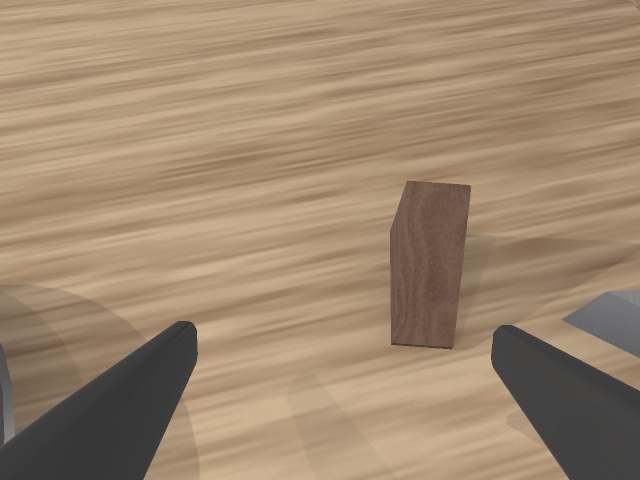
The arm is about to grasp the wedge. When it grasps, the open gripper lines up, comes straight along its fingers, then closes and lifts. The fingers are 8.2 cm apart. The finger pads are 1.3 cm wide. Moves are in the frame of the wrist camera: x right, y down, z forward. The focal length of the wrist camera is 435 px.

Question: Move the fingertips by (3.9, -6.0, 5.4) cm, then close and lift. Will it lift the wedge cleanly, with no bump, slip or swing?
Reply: No

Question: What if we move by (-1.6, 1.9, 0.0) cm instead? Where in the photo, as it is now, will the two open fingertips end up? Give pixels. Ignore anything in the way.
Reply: (139, 410) and (435, 413)

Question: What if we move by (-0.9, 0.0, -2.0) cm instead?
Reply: (134, 363) and (487, 366)
